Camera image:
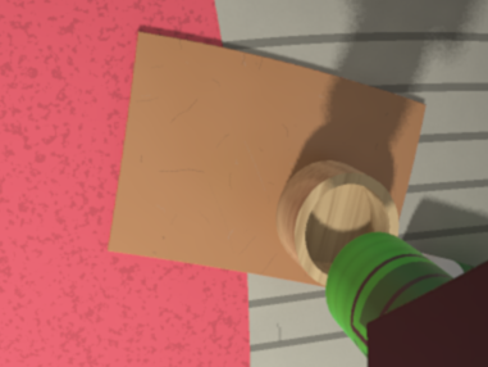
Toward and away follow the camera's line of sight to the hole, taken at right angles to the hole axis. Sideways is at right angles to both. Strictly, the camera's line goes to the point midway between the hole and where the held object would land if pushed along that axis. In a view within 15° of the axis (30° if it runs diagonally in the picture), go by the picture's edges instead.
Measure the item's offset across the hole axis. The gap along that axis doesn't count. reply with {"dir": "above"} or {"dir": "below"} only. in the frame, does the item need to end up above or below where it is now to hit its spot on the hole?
{"dir": "above"}

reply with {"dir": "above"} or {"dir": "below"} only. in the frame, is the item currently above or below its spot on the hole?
{"dir": "below"}

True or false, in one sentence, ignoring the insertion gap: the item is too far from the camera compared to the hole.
False, it is not too far from the camera.
